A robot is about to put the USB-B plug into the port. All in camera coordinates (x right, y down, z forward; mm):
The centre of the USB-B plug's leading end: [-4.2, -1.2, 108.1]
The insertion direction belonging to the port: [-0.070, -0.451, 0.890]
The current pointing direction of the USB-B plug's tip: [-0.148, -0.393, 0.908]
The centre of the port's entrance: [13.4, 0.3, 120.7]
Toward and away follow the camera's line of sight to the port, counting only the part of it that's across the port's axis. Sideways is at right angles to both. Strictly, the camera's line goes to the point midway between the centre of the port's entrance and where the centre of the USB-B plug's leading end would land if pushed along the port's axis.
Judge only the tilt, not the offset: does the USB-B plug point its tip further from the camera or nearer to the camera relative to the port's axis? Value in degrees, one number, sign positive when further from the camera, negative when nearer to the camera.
+2.3

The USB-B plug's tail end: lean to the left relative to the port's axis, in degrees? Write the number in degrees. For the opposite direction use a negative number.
-5.2

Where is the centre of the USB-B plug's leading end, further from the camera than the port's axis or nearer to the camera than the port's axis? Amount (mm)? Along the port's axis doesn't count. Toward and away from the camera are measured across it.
nearer, 11 mm

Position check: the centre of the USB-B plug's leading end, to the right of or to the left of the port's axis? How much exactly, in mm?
left, 16 mm
